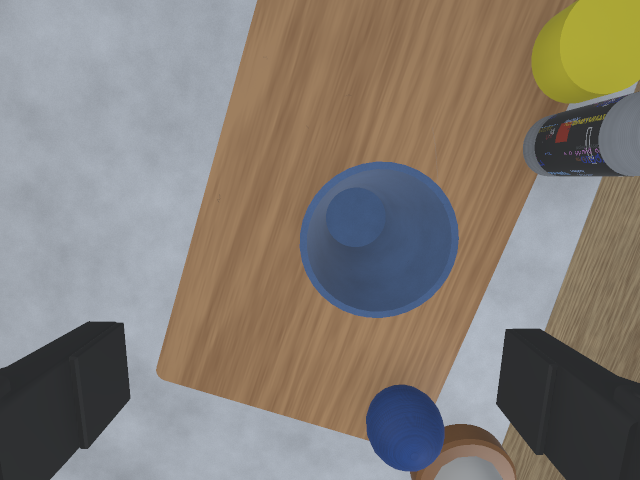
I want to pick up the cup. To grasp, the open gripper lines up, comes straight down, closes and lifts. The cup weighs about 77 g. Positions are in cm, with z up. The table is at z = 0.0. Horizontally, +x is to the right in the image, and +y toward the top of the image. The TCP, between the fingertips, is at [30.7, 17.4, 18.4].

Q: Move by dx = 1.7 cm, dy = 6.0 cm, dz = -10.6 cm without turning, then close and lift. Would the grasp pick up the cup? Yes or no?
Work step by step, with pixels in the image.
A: Open fingertips: [252, 162] and [440, 166]
Their height above the table: 7.8 cm
Way in: clear.
The fingers overlap it by 3.2 cm from their tips.
They only catch its edge, so the first finger pushes it aside.
Answer: No

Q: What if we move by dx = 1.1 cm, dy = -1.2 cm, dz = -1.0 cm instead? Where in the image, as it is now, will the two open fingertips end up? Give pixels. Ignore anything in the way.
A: [182, 378] and [512, 383]

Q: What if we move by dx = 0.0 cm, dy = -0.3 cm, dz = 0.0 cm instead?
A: [129, 369] and [498, 374]

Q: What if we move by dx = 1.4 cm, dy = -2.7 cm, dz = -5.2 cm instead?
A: [229, 353] and [465, 357]
